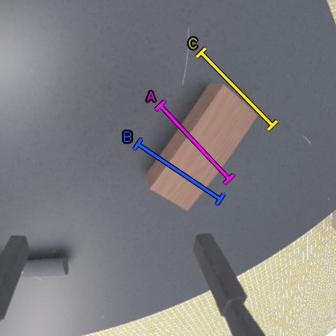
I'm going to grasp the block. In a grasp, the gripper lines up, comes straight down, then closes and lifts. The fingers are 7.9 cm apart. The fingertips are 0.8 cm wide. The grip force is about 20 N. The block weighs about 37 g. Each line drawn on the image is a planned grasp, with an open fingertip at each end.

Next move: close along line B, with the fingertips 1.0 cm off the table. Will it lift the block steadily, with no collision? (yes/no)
yes
